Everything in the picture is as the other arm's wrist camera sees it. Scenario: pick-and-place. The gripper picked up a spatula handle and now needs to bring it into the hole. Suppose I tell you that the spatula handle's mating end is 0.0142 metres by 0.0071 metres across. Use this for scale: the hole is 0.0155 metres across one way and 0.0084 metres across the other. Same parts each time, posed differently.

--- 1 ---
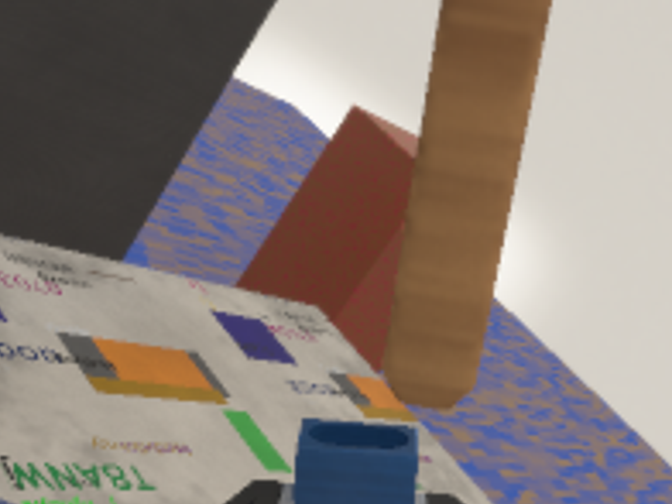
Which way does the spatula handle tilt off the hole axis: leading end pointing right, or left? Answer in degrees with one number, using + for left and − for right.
+4

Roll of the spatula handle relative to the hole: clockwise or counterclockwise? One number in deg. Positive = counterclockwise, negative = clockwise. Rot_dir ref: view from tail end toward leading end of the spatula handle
-5

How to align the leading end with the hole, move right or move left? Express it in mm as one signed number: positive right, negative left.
-9.3

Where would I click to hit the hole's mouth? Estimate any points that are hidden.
(359,435)

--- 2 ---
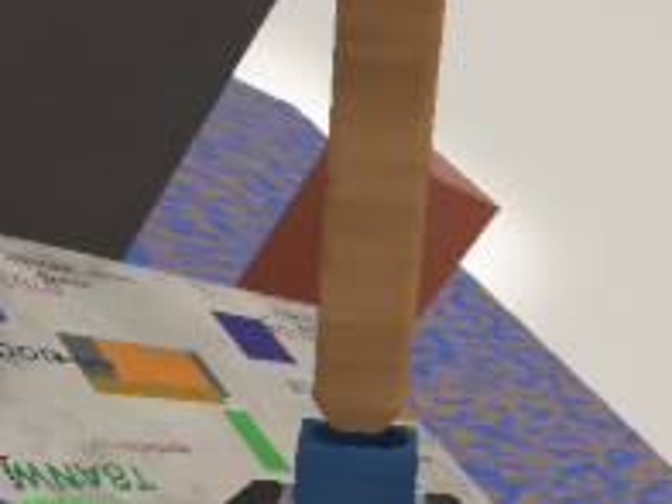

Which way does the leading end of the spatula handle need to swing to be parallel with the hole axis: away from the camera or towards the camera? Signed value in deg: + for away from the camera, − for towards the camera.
0

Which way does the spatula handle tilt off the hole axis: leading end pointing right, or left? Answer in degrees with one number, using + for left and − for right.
0

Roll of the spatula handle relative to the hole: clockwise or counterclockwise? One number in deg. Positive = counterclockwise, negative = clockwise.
0

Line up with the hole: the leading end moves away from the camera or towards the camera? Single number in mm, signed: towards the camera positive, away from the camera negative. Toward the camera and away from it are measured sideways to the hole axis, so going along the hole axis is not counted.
0.0

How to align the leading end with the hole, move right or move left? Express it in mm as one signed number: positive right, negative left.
+0.3

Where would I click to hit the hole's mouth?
(359,435)

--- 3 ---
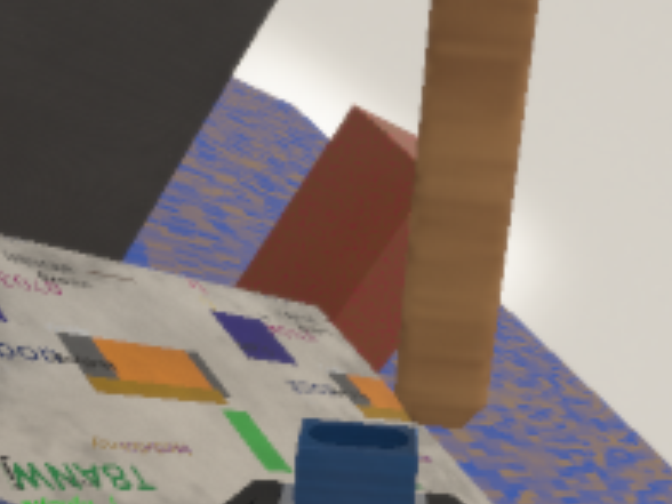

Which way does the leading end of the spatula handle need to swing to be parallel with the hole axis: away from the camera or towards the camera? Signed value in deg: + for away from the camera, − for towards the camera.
0

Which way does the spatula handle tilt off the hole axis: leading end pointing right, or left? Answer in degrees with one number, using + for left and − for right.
0

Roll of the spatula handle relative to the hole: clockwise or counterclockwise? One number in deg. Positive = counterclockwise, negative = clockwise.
-5

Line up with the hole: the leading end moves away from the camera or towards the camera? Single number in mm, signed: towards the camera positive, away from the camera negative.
+2.3

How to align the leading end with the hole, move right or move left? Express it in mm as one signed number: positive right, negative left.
-11.9

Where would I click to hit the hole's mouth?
(359,435)

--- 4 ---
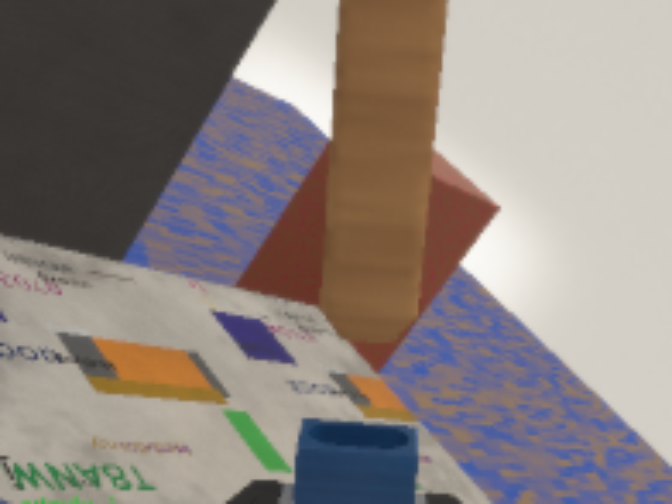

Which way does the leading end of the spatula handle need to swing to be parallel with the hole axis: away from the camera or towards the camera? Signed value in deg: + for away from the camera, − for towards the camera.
0

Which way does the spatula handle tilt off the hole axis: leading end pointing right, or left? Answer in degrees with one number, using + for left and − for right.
0

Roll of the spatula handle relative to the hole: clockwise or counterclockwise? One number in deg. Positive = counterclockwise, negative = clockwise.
0

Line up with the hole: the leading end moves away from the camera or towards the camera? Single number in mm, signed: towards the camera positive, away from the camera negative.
0.0

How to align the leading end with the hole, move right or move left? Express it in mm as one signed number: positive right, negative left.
0.0

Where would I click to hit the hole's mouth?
(359,435)

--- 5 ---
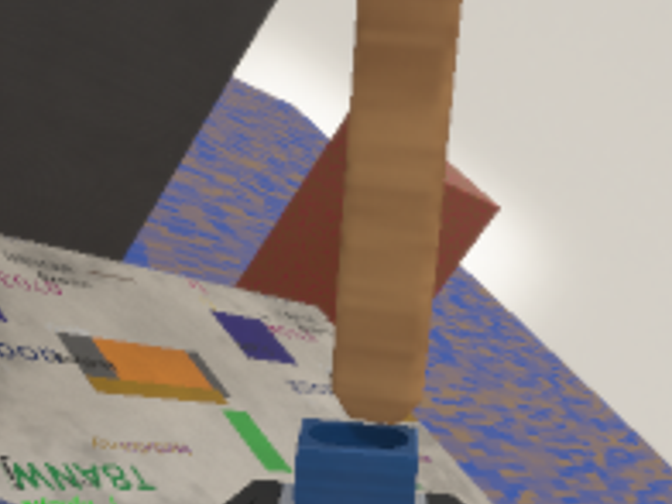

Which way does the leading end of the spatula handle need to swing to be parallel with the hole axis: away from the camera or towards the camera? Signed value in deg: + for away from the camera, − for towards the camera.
+4

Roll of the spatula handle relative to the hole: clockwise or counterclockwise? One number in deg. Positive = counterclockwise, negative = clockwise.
-13

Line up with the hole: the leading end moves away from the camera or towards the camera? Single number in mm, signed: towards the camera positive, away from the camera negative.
+0.2

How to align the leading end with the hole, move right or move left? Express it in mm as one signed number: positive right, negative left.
-2.2

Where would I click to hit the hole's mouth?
(359,435)

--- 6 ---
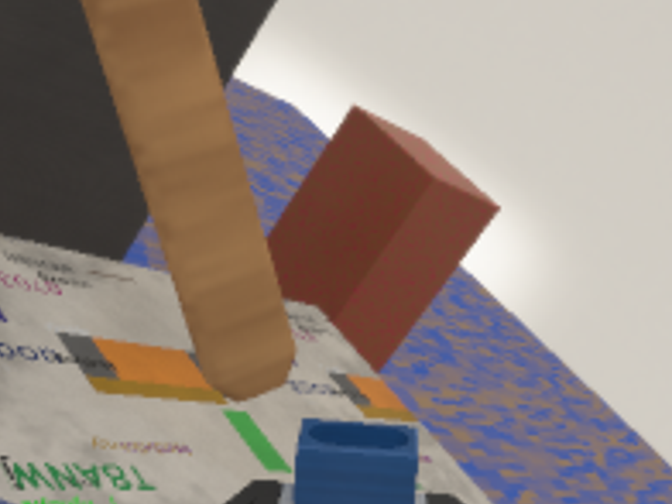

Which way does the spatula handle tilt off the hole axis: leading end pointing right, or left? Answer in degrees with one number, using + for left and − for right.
-18

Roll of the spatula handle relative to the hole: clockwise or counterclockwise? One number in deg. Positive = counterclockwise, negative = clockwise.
+30

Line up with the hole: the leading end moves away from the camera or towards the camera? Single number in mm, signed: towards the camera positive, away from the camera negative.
-3.9

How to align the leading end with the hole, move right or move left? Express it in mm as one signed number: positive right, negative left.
+15.3

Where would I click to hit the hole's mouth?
(359,435)

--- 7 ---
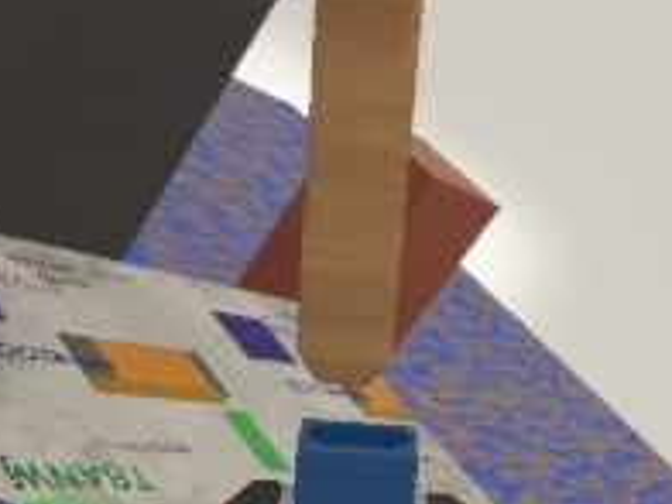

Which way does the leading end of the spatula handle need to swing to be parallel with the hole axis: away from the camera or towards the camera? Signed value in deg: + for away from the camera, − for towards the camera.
0

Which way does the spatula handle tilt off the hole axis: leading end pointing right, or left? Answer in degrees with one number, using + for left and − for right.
0

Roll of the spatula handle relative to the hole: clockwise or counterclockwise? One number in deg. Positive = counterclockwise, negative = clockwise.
-5

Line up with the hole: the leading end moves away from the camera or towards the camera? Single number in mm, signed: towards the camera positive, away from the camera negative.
+0.1

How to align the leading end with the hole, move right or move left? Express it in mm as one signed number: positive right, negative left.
+3.2

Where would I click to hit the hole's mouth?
(359,435)

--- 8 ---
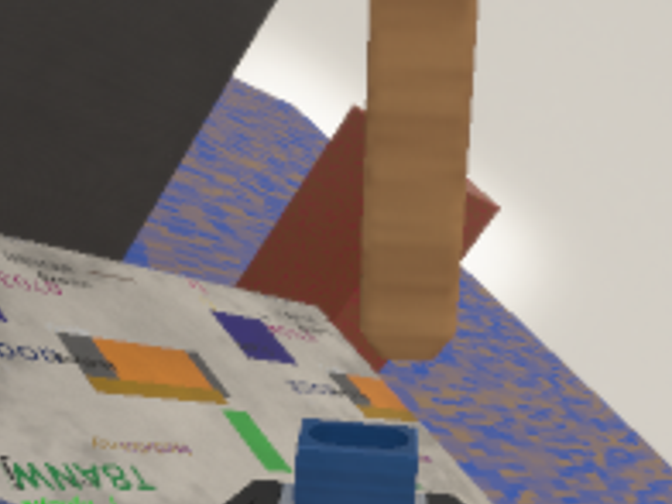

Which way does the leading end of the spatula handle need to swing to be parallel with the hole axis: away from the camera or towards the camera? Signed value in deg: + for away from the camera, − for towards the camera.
0

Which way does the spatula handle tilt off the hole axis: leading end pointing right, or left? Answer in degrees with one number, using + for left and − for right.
-3

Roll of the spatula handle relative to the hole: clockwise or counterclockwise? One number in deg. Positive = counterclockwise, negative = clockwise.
-3

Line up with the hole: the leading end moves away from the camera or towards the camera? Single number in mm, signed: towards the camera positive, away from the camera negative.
-0.5

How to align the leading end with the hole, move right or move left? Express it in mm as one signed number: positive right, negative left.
-6.1

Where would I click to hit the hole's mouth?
(359,435)
